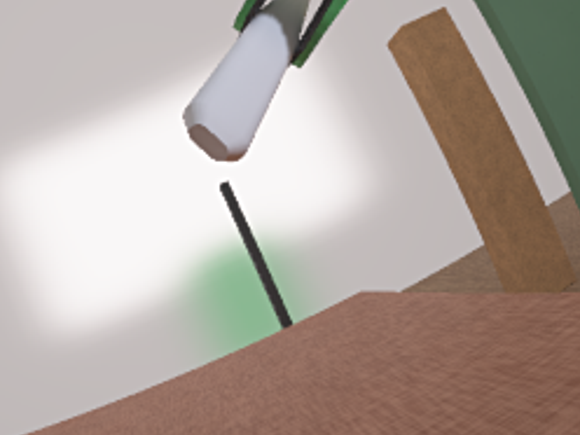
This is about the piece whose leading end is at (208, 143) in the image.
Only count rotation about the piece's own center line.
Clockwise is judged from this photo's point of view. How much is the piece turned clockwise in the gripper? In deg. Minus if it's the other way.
13

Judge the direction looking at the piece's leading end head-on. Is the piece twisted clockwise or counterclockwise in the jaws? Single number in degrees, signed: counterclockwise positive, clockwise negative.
-13
